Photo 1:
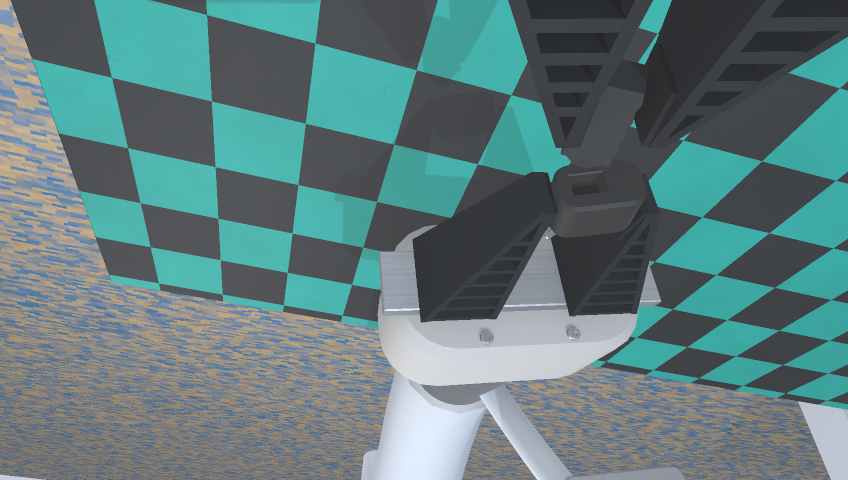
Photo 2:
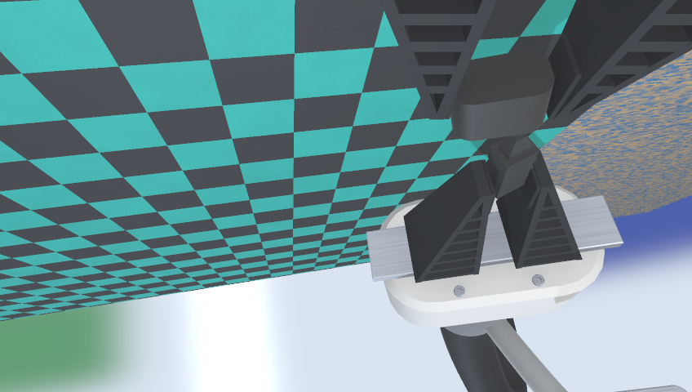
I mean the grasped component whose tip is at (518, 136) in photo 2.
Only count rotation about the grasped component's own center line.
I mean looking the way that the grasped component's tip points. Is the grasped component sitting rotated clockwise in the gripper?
yes
